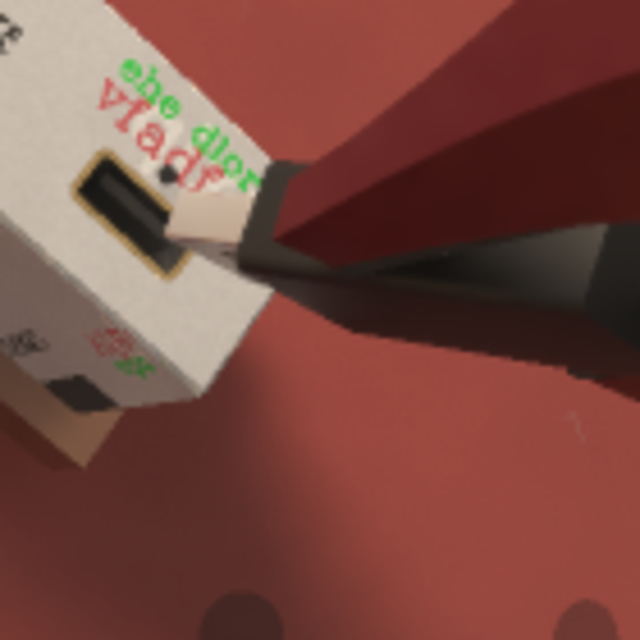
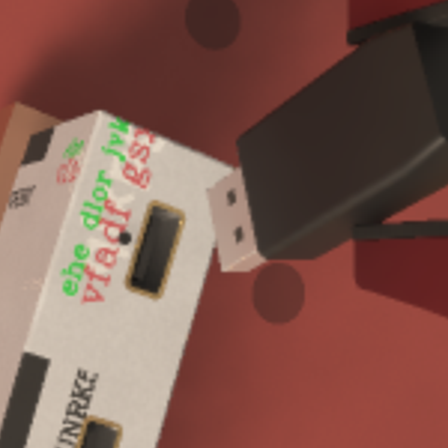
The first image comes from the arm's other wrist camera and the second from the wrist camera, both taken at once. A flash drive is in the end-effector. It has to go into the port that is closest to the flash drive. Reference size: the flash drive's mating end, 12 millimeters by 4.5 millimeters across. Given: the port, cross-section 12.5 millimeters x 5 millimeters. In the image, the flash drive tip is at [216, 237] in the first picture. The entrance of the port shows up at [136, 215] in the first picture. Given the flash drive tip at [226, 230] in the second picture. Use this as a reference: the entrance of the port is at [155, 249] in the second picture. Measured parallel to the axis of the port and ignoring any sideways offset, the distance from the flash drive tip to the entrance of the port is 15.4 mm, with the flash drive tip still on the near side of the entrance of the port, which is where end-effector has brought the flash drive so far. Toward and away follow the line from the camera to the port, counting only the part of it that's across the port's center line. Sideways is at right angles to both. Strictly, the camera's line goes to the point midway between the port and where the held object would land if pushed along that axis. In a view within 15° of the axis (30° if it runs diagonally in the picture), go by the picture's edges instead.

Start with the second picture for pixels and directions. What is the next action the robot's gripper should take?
Tilt the flash drive's rear end 18.1° down in the image and 6.8° towards the camera, pivoting on its tip. Turn it 20.0° clockwise, as seen from its rear end. Move the flash drive 2 mm down in the image and 4 mm towards the camera. Then slide it straight in.
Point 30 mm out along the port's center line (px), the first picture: [287, 160]
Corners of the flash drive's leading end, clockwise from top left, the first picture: [179, 188], [268, 239], [252, 284], [161, 236]
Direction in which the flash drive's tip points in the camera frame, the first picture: [-0.74, -0.20, 0.64]
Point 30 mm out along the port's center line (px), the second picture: [255, 245]
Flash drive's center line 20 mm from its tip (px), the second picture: [311, 175]
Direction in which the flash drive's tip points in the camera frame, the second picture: [-0.59, 0.31, 0.74]
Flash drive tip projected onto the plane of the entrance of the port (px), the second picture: [178, 234]
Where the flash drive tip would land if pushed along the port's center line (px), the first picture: [145, 259]

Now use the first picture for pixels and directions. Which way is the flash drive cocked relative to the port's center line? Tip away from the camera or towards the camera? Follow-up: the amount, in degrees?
11.0° towards

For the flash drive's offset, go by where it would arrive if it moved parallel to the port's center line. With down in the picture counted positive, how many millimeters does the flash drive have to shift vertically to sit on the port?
-4 mm

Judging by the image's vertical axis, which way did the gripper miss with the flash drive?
Down
